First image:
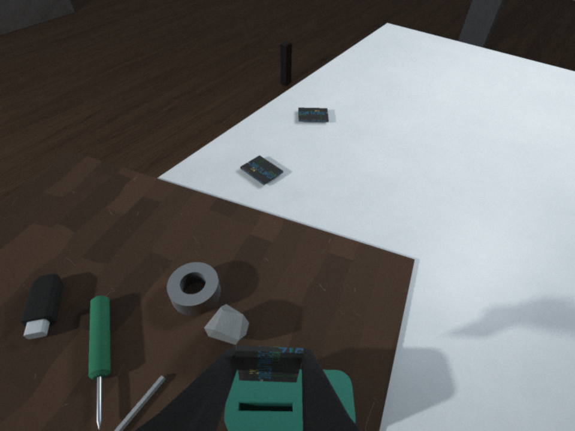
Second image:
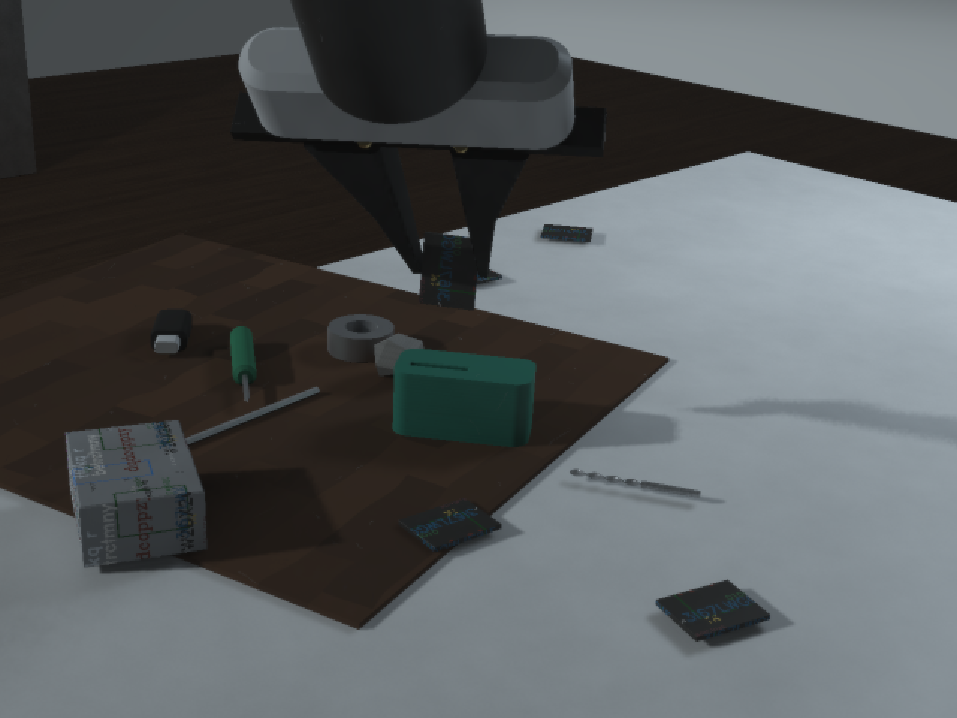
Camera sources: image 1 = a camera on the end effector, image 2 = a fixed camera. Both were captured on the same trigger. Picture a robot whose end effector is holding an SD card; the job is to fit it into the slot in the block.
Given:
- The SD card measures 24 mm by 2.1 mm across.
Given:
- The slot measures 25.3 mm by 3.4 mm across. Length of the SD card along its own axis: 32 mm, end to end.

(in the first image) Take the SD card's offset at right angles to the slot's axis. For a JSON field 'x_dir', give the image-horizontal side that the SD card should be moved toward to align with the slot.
left
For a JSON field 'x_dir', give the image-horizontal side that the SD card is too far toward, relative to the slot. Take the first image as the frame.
right
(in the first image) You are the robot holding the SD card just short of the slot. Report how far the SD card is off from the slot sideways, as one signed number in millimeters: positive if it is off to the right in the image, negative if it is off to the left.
+1.6 mm
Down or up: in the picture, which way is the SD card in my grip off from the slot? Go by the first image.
up
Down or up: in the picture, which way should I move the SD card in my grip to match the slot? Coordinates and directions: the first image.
down
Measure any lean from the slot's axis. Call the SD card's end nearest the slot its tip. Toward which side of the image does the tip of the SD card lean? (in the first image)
Left
